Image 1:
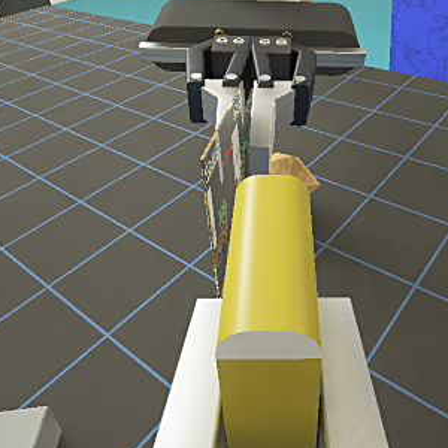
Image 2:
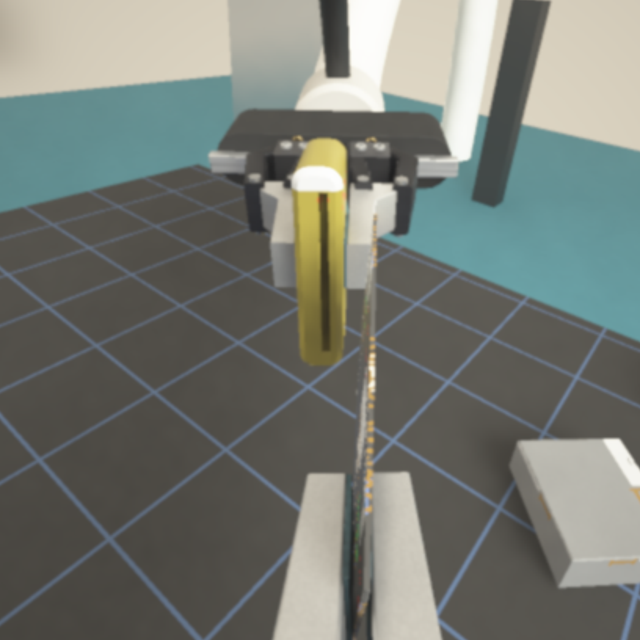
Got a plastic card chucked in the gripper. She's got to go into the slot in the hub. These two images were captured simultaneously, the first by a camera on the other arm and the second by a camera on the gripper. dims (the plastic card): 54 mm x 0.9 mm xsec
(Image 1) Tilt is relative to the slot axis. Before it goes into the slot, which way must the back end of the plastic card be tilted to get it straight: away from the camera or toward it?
The back end must be tilted 14° toward the camera.
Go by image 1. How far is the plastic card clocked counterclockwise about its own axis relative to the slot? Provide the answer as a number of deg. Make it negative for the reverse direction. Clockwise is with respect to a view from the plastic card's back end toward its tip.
-3
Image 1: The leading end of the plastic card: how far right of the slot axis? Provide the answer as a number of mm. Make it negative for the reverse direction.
-13
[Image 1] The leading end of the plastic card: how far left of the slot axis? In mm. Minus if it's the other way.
+13
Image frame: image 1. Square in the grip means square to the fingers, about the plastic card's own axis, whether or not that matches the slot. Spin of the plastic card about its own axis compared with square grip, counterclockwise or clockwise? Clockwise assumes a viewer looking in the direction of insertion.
clockwise
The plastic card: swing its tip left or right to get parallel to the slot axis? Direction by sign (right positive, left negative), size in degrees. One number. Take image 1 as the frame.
+3
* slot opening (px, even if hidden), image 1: (267, 289)
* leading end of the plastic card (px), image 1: (214, 262)
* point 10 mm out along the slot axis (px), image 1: (268, 257)
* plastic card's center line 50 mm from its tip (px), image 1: (238, 181)
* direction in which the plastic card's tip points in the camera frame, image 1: [-0.03, 0.30, -0.95]
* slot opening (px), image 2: (324, 279)
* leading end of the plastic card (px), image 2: (367, 287)
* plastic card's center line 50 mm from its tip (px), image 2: (361, 443)
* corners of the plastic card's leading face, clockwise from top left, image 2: (373, 217), (376, 217), (362, 342), (359, 342)
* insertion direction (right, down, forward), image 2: [0.00, -0.48, 0.88]
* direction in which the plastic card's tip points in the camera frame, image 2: [0.03, -0.69, 0.72]
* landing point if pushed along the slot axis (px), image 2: (366, 276)
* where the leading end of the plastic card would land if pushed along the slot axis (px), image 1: (210, 285)
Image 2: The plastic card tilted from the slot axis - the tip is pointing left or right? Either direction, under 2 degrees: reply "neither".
neither
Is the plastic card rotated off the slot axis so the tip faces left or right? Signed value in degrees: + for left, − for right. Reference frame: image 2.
-1
